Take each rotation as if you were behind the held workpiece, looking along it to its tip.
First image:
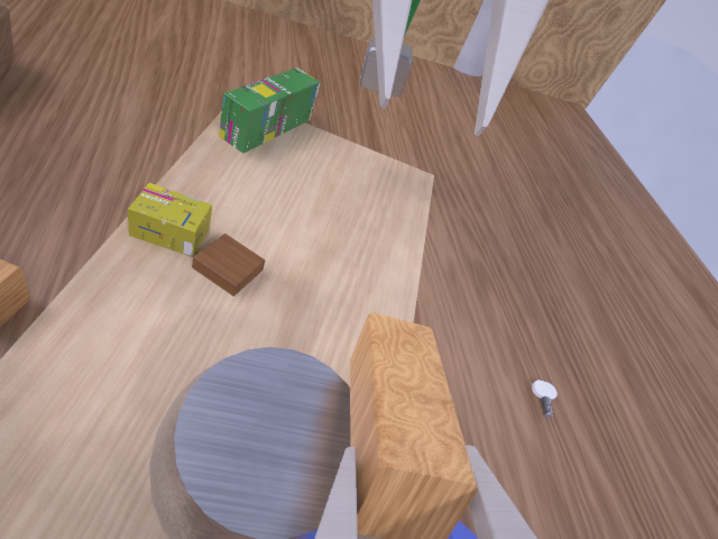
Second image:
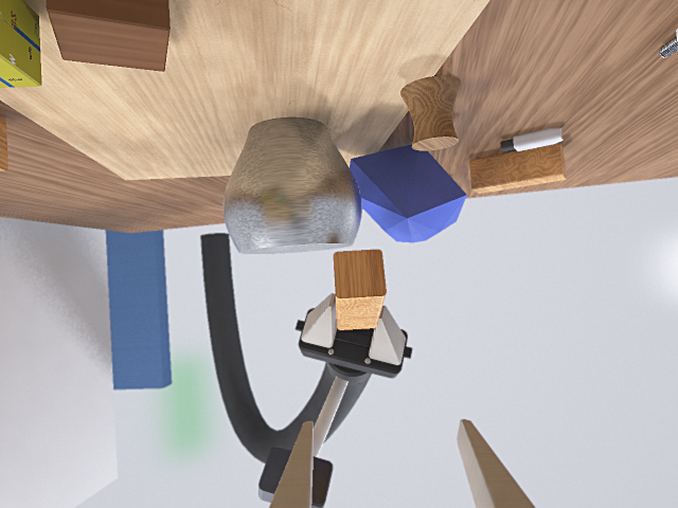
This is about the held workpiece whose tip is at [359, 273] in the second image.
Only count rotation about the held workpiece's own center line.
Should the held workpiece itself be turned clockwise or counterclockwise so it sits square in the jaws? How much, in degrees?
counterclockwise, 17.6 degrees
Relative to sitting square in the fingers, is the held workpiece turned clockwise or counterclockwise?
clockwise
